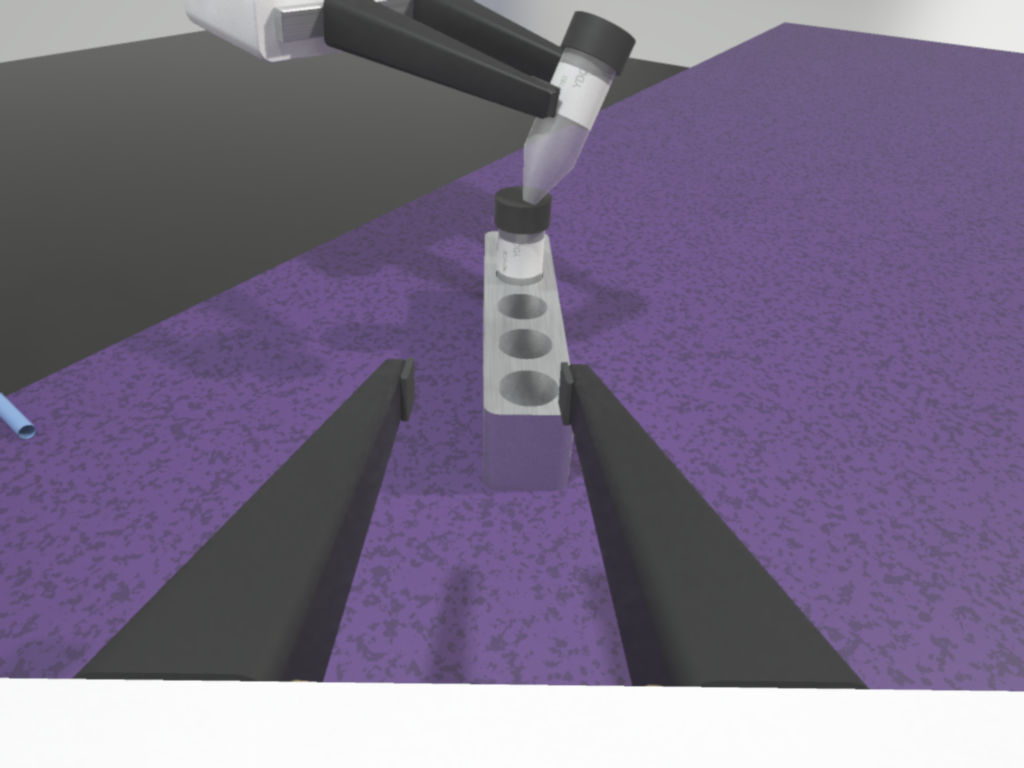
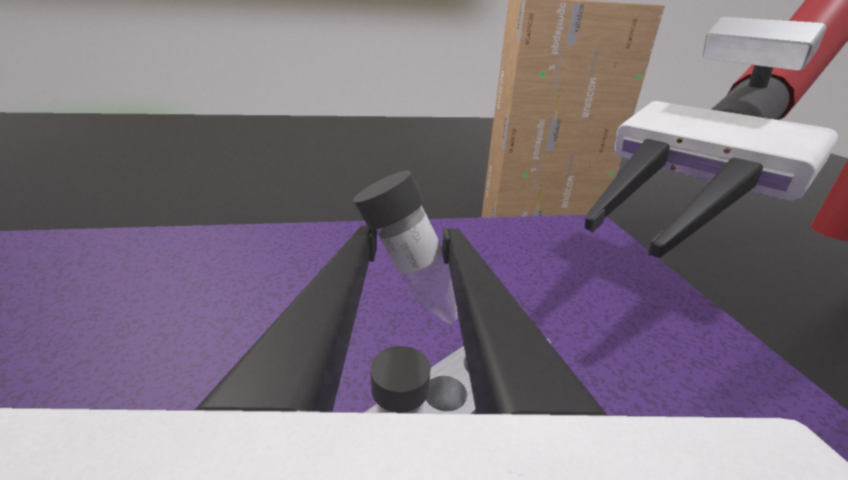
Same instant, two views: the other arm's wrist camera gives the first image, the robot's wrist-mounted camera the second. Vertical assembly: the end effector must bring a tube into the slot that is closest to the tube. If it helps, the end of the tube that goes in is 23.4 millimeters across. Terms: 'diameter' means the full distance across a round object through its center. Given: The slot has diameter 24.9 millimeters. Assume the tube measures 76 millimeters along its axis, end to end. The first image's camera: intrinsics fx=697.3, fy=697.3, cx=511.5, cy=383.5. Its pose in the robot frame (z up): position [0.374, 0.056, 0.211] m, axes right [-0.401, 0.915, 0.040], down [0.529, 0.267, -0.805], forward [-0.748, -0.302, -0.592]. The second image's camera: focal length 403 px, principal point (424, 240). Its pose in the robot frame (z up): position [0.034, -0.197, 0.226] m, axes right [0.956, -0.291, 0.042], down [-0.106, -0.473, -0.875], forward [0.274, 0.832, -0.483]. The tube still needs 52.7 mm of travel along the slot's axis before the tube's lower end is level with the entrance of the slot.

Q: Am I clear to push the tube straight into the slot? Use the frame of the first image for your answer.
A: Not yet. Swing the tube's tail end 21° left and 19° to the near side, pivoting on its lower end. Then guide it straight in.

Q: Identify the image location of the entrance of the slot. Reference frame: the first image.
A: (522, 306)

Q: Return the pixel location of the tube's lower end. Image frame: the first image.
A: (528, 202)

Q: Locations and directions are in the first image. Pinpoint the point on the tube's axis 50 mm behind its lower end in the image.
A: (577, 90)

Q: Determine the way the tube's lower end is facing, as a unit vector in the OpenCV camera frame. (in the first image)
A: [-0.40, 0.87, 0.28]

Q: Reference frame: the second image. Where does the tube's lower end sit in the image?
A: (451, 319)

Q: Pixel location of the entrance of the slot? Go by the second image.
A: (445, 392)

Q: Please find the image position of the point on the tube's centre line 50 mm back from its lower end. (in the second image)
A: (407, 236)

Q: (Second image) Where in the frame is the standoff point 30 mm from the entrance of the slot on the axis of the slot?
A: (449, 353)

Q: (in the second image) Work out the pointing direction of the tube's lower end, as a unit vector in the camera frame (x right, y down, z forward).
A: [0.42, 0.83, 0.35]

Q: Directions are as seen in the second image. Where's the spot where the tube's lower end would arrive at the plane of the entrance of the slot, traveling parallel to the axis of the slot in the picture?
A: (444, 392)

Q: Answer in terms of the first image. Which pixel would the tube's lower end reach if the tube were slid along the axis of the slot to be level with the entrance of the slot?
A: (523, 306)
